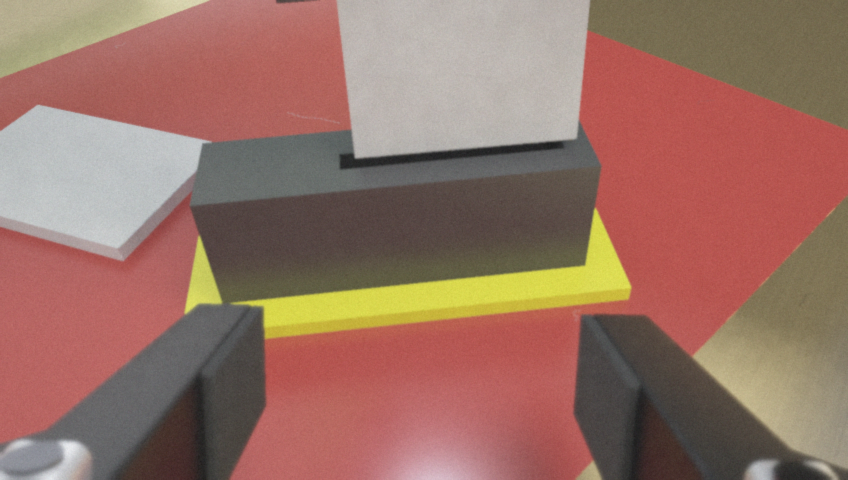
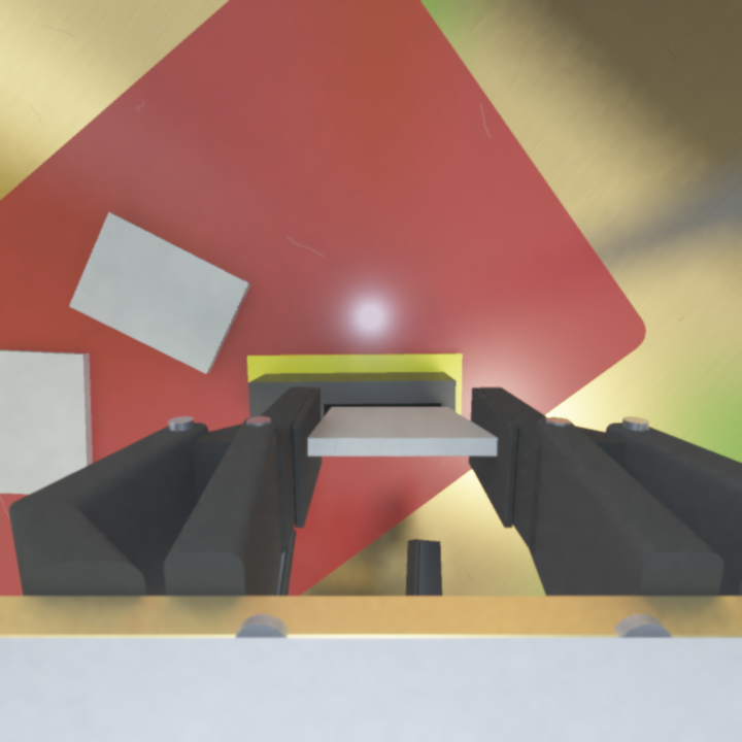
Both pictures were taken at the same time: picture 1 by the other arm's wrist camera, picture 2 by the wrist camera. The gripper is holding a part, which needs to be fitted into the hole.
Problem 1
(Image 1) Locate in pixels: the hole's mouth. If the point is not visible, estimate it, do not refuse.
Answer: [451, 151]

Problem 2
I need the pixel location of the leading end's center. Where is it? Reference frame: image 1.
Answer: [465, 143]

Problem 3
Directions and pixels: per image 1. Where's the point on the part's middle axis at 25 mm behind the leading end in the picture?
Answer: [464, 20]

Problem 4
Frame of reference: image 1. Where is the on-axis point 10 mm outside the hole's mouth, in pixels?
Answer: [450, 108]

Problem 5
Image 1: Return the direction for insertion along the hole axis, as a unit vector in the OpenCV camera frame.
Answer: [0.04, 0.74, 0.68]

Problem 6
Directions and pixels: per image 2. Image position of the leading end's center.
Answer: [389, 412]

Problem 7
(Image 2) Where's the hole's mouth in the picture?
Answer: [382, 410]

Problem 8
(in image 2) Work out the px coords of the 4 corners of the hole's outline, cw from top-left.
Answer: [323, 404], [441, 402], [441, 416], [323, 417]

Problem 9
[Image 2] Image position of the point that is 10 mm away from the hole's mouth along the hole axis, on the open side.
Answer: [383, 416]

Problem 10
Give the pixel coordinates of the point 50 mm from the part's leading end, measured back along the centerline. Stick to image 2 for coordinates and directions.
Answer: [398, 435]

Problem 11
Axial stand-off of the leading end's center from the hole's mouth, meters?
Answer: 0.002 m

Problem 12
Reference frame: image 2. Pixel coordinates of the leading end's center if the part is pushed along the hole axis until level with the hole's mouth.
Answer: [389, 411]

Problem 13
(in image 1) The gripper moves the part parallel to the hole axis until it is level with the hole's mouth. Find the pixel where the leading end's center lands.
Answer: [465, 151]

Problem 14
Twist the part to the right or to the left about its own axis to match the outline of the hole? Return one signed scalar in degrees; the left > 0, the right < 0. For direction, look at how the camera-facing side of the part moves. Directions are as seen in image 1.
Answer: -1

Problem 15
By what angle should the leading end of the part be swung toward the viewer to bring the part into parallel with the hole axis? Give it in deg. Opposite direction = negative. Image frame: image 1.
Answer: -5

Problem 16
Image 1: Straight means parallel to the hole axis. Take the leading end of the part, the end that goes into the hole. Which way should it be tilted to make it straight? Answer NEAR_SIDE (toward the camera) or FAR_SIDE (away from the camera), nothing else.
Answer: FAR_SIDE

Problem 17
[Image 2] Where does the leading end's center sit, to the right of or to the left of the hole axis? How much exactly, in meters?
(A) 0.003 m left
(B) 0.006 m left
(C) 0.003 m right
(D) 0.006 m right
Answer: C

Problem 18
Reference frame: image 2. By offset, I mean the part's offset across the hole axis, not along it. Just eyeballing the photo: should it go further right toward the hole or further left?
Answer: It should go further left.

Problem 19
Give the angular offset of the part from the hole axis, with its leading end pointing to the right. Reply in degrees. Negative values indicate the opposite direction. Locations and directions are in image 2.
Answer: 0
